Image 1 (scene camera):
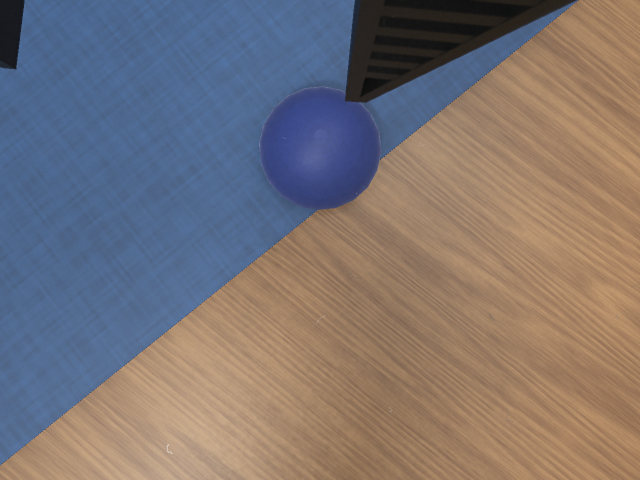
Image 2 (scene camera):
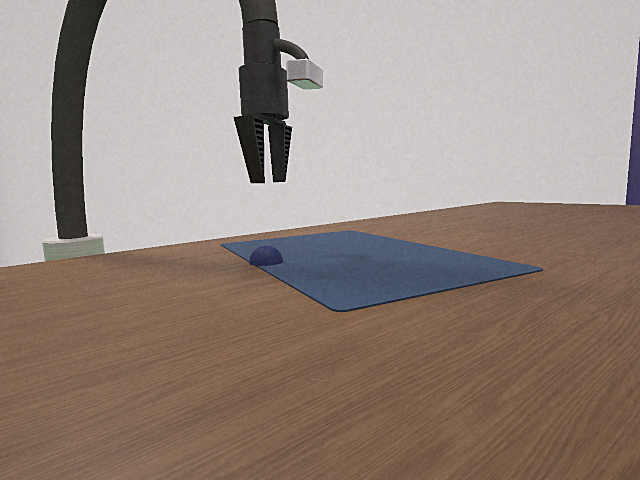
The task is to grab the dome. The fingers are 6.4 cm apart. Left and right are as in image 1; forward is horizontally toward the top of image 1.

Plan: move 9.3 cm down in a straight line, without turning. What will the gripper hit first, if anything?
The dome
